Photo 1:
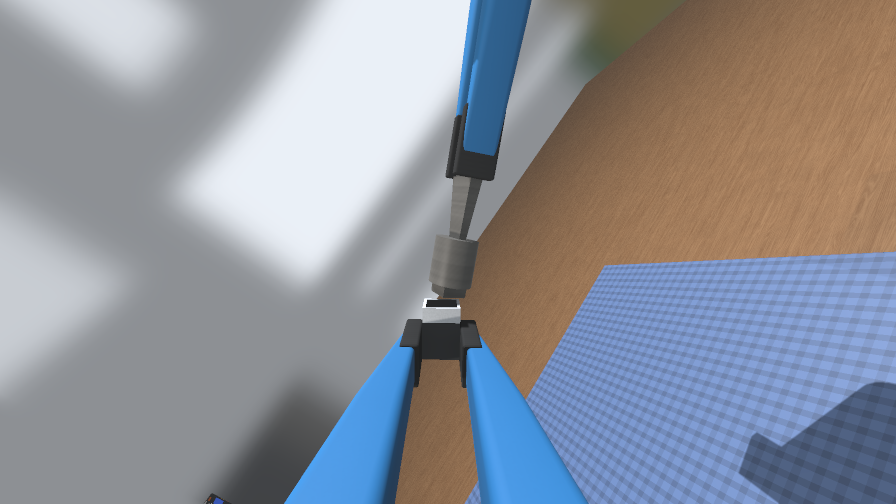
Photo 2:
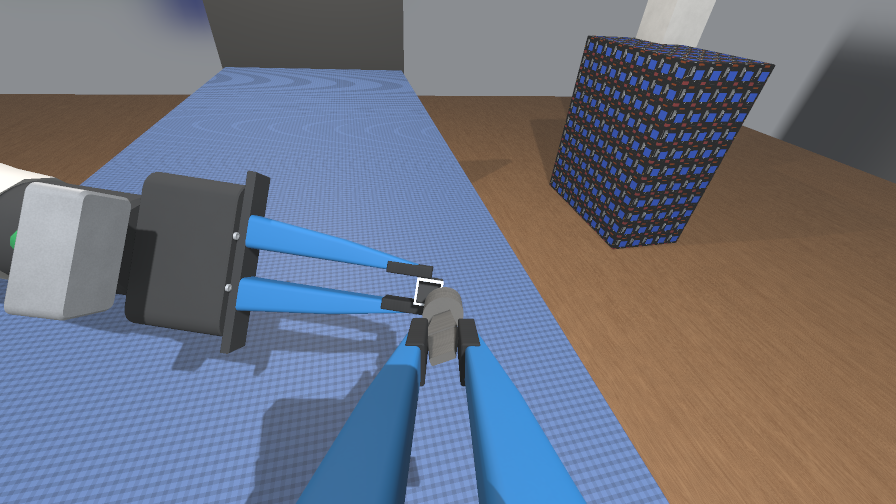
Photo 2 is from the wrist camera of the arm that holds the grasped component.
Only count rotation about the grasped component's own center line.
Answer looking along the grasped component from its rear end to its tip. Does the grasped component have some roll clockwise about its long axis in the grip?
No

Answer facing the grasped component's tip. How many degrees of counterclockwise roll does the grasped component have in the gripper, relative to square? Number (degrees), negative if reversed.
-20
